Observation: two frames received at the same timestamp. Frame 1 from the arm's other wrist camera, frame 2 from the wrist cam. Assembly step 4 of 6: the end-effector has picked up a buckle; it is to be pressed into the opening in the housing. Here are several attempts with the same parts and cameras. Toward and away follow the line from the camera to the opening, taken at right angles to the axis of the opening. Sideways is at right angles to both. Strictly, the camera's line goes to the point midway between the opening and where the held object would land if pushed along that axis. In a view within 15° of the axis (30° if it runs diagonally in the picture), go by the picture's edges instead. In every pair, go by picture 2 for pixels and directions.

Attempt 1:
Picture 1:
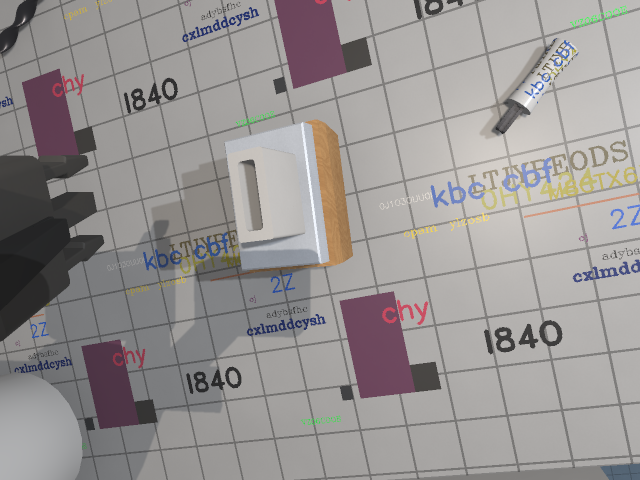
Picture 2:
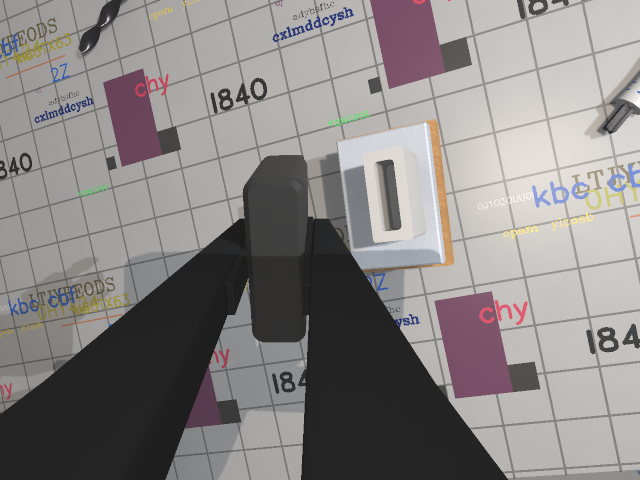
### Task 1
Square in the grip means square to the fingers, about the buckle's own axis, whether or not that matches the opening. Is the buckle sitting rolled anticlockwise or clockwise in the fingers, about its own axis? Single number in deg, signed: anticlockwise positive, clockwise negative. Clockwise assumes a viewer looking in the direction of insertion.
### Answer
0

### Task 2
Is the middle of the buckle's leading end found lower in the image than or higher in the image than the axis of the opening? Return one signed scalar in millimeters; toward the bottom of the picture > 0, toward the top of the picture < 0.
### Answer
2.5

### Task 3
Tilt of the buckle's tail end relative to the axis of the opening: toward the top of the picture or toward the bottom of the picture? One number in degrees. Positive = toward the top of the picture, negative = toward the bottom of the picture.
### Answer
-15

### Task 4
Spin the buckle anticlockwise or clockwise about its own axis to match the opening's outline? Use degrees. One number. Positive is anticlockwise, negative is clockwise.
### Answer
12

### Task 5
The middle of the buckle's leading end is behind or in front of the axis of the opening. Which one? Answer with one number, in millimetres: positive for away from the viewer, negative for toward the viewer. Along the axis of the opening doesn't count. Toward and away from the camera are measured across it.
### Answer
8.0

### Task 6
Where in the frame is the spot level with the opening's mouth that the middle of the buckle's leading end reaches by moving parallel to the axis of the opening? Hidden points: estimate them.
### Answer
[368, 201]

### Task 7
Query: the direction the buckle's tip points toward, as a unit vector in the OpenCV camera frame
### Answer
[0.00, -0.36, 0.93]

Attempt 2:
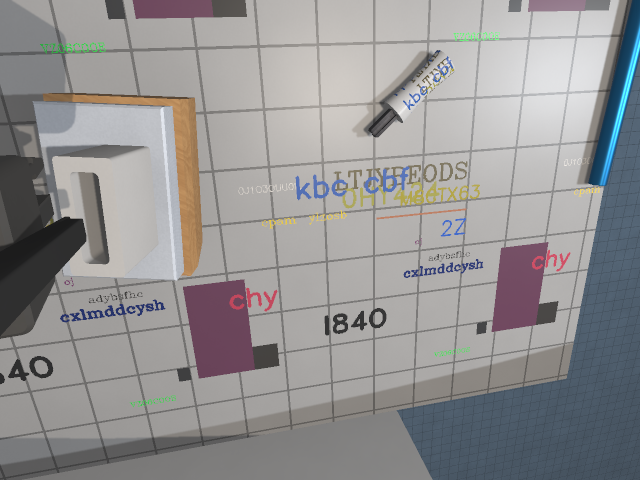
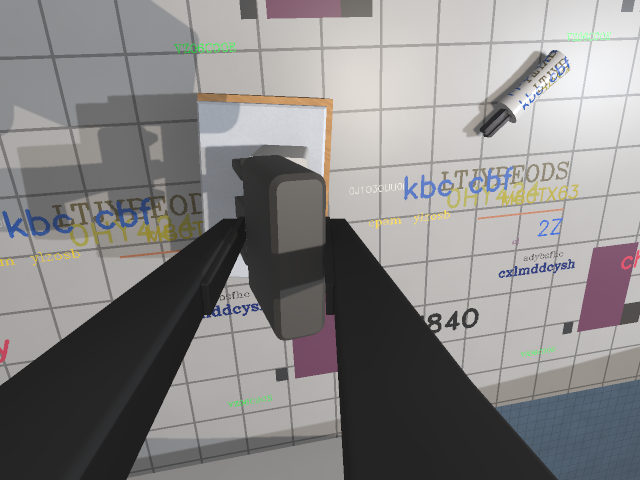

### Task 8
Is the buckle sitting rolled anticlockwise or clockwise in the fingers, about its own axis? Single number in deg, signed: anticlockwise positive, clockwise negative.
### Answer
0

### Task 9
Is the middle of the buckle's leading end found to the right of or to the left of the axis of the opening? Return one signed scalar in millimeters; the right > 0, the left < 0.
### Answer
-8.9

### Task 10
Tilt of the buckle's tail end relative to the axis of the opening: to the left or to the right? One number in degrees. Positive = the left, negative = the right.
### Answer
-19

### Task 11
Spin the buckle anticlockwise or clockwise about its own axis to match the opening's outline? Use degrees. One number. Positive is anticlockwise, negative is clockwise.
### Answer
-2

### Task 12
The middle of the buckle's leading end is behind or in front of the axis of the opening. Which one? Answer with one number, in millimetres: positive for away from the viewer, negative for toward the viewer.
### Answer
-4.3

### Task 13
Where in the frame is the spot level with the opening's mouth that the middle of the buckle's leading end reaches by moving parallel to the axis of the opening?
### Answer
[255, 194]

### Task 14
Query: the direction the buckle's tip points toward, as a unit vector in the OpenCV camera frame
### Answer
[-0.37, -0.31, 0.88]

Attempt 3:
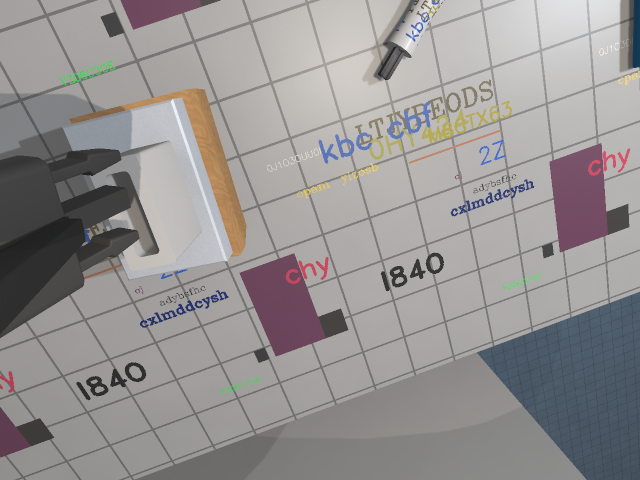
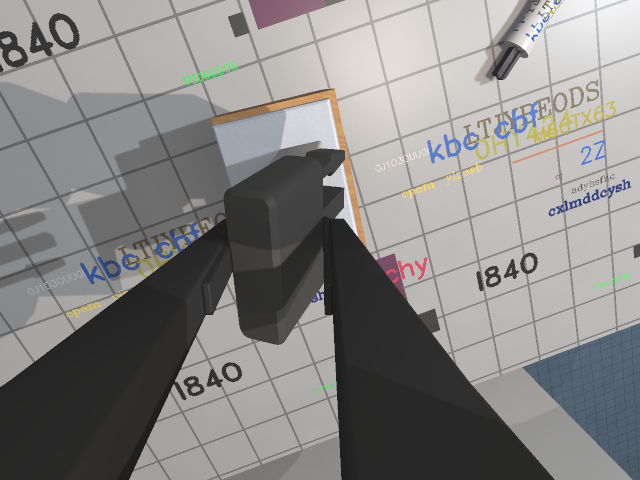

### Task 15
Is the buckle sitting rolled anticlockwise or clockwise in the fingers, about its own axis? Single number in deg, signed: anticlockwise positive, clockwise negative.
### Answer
1

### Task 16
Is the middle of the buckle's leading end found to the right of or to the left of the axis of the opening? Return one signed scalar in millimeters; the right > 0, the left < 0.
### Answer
6.5

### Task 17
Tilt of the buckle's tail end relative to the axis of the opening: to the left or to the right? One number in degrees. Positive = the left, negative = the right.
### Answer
17

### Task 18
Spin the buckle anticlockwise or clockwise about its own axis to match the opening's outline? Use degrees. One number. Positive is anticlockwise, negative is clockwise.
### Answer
13

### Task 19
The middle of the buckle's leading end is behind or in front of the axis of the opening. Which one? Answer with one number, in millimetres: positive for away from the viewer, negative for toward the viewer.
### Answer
-14.0

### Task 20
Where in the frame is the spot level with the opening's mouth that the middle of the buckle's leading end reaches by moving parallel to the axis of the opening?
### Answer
[333, 176]

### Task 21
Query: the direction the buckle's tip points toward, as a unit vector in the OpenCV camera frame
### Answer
[0.35, -0.42, 0.84]
